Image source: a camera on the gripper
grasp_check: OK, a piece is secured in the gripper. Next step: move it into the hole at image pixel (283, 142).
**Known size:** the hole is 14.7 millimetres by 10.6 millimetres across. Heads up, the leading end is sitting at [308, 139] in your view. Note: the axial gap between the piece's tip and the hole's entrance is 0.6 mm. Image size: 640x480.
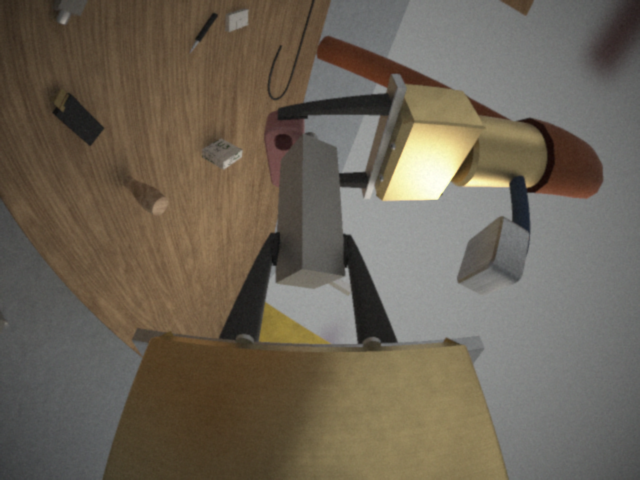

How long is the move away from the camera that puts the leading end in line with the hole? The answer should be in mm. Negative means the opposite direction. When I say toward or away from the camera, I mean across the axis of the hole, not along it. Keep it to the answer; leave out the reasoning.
4.5
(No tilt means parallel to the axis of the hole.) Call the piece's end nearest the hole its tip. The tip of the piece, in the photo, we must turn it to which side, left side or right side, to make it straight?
right
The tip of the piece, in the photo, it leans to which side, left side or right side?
left
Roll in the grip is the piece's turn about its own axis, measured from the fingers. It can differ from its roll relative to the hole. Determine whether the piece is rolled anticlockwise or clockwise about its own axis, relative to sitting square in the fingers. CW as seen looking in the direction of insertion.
Clockwise
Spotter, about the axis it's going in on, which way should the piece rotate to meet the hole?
Counterclockwise
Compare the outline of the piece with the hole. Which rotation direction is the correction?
Counterclockwise
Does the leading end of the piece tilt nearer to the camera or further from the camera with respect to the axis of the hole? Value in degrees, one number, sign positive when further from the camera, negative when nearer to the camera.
0
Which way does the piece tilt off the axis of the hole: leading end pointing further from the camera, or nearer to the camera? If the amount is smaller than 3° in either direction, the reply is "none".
none
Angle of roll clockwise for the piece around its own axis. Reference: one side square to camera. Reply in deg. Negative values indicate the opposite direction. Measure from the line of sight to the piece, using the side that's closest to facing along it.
31
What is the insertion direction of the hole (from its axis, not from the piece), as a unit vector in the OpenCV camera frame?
[0.00, -0.91, 0.41]
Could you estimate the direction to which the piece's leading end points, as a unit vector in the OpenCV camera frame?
[-0.02, -0.92, 0.40]
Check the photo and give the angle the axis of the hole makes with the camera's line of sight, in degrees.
47°
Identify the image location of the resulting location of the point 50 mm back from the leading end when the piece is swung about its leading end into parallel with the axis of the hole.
[305, 214]
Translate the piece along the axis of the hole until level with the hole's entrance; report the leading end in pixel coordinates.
[308, 138]
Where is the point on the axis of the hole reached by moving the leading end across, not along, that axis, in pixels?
[283, 143]
